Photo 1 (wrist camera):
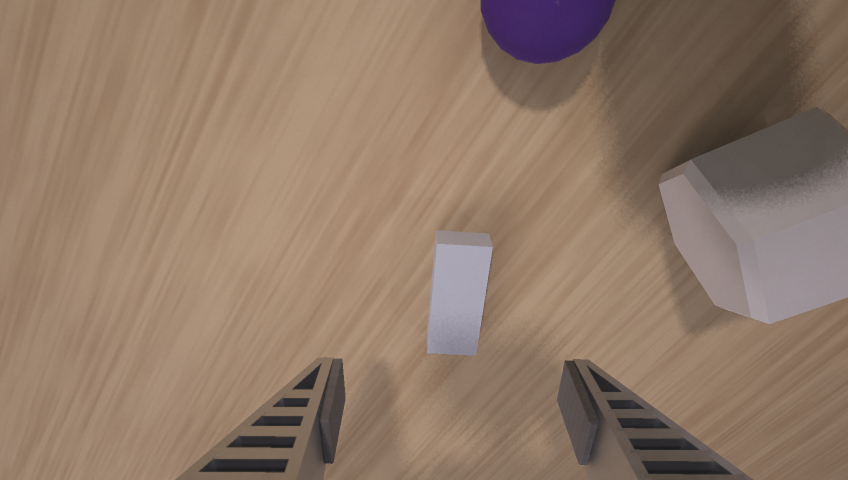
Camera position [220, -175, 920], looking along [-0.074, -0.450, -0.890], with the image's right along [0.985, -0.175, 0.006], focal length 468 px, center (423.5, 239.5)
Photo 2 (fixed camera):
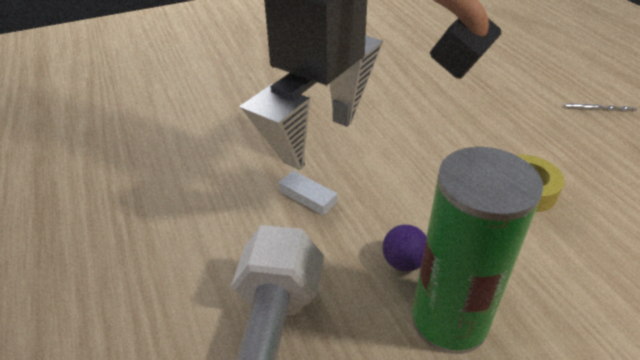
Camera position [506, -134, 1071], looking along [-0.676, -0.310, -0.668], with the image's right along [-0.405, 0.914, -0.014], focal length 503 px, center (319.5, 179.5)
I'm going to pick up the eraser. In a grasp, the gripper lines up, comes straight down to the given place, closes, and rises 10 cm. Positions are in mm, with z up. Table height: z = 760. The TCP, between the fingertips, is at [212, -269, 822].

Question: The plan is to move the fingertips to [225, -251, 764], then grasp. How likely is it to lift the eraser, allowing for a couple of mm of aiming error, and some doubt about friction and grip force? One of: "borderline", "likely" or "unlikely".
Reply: borderline
